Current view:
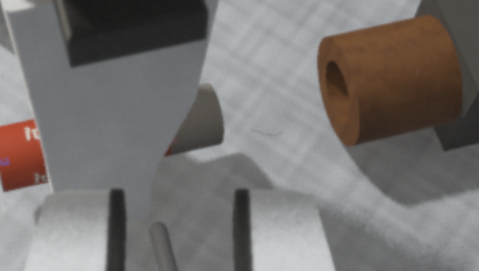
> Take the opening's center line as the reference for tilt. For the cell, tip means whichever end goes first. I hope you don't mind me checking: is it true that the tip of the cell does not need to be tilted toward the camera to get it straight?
No
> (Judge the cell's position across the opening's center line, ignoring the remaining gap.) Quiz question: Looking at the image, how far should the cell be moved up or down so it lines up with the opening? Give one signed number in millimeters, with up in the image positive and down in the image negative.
-1 mm
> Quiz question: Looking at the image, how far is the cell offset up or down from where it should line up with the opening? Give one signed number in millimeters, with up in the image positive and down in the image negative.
+1 mm
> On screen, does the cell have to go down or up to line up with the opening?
Down
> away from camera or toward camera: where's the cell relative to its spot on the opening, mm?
toward camera, 2 mm
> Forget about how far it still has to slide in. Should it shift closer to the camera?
No
